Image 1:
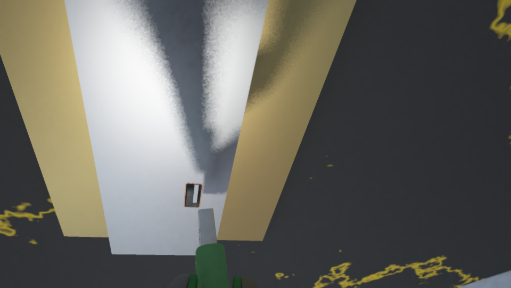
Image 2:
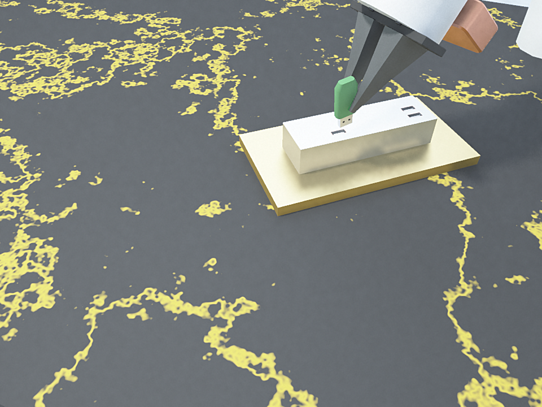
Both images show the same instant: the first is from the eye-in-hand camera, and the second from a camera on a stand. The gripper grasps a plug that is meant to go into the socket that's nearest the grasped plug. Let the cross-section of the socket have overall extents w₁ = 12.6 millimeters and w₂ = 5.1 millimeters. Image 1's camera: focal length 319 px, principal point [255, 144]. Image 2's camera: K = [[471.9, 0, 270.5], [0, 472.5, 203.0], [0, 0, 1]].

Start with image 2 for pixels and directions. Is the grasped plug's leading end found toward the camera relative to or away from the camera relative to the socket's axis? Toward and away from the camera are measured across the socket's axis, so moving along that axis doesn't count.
Toward
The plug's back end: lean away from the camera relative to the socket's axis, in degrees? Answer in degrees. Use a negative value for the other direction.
-11
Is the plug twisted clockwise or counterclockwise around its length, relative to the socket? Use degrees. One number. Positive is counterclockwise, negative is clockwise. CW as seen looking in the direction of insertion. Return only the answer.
4
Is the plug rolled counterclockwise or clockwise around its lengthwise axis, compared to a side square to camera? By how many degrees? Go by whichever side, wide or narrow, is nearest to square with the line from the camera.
Can't tell exactly from this view: probably between 9° counterclockwise and 38° counterclockwise. I'd look again from closer, or from another side.
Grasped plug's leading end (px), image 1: [205, 217]
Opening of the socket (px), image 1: [193, 195]
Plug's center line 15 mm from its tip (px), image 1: [210, 265]
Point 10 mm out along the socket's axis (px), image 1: [191, 220]
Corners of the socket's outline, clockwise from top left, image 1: [186, 183], [202, 184], [199, 207], [184, 206]
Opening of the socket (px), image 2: [338, 132]
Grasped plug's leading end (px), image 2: [344, 124]
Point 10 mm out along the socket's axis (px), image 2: [339, 122]
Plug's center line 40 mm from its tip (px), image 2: [346, 87]
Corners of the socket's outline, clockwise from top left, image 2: [330, 132], [343, 129], [346, 132], [333, 135]
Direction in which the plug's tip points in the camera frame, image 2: [0.10, 0.58, 0.81]
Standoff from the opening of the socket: 10.5 mm
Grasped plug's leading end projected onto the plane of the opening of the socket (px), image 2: [343, 134]
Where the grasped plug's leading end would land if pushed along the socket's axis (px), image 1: [205, 191]
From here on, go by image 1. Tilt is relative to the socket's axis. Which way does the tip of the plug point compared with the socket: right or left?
Left
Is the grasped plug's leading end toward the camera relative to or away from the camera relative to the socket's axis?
Toward
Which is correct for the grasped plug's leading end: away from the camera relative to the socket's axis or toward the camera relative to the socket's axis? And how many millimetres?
Toward, 2.6 mm
